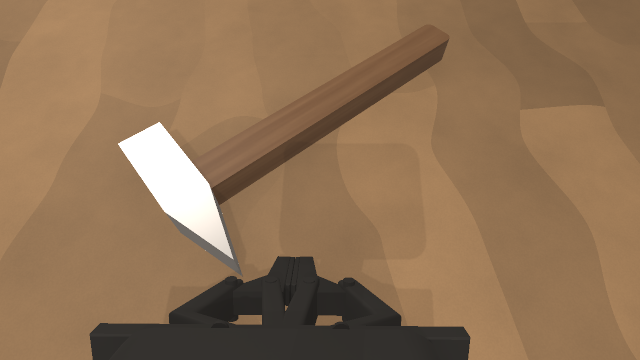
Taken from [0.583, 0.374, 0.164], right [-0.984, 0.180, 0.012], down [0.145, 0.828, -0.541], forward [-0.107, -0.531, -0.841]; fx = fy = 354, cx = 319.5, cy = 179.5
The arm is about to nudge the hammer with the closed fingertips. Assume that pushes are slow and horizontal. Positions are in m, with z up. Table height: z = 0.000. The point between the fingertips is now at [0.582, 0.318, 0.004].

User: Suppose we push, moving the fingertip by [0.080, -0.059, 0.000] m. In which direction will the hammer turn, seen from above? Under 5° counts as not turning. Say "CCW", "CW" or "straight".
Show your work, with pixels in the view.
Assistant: The push goes from [295, 266] to [129, 184].
In the view, it goes mostly left.
The center of mass is at [202, 176]. Projected to the push's height, it's at [206, 184].
The push's line passes below the center of mass.
Pushing left, below the center of mass, turns it clockwise.
Answer: CW
